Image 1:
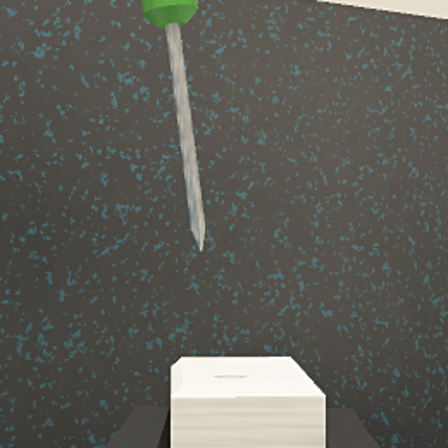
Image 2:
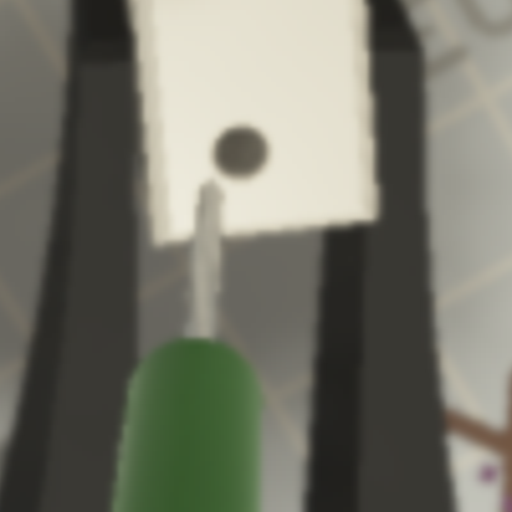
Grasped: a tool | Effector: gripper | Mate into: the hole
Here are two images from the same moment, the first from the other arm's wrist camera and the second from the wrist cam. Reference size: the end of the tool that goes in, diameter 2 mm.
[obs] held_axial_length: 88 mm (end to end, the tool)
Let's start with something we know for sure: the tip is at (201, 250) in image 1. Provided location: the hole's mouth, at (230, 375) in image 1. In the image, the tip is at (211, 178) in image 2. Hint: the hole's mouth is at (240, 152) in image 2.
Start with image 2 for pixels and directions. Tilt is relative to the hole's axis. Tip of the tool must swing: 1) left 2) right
1
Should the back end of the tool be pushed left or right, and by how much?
Right, 7.4°
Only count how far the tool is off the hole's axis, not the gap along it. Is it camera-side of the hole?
Yes.
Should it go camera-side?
No.
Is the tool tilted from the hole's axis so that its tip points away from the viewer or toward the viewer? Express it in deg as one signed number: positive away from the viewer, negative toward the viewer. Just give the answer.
3.4
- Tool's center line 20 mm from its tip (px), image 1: (182, 105)
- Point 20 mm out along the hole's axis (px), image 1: (231, 217)
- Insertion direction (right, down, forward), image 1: [0.00, 0.99, -0.16]
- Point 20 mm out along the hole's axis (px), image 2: (275, 260)
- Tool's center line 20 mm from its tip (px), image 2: (203, 297)
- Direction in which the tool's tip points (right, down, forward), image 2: [0.06, -0.20, 0.98]
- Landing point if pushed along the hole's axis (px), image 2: (190, 101)
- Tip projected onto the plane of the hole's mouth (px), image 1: (199, 370)
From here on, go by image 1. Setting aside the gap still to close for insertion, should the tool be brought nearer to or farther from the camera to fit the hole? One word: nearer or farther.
nearer
